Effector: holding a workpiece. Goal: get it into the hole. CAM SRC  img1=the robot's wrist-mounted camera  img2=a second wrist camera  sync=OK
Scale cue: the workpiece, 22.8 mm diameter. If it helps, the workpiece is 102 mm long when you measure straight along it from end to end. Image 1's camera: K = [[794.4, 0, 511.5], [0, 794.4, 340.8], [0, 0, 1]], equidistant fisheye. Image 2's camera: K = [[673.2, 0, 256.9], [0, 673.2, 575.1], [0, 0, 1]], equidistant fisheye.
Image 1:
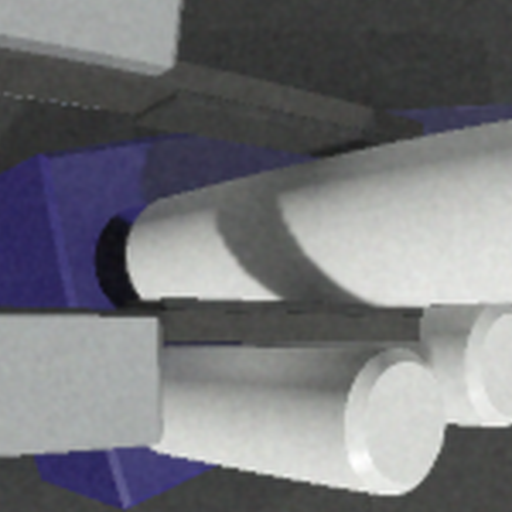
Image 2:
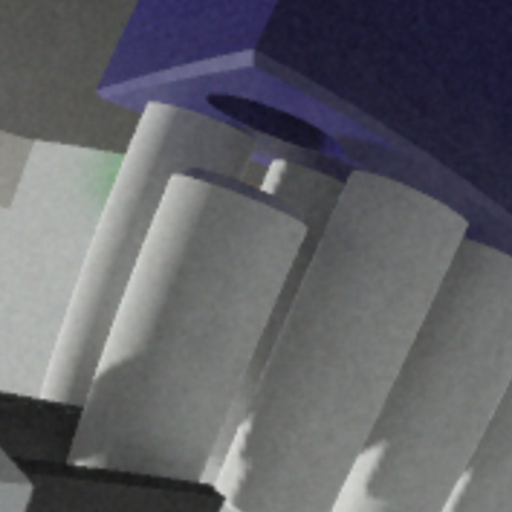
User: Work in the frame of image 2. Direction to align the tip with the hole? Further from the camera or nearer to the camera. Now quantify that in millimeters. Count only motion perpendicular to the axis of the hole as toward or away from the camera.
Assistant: 0.0 mm
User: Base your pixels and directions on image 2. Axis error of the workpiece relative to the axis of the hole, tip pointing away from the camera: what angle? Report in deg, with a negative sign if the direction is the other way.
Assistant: 0
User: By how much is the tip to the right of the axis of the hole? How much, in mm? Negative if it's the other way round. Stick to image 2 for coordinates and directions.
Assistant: 0.0
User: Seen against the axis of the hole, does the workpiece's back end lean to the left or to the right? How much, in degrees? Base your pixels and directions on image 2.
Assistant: 0°
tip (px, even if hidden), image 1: (172, 256)
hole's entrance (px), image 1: (143, 261)
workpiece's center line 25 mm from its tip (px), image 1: (248, 245)
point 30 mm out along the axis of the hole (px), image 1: (225, 248)
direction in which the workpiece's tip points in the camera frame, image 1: [-0.83, 0.00, 0.56]
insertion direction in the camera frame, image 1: [-0.83, 0.00, 0.56]
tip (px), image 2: (245, 189)
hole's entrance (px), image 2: (275, 124)
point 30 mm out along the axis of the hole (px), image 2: (201, 293)
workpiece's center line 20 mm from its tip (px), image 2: (197, 303)
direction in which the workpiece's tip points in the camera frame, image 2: [0.39, -0.83, -0.41]
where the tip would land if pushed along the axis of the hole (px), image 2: (274, 124)
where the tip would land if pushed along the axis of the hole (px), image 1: (142, 261)
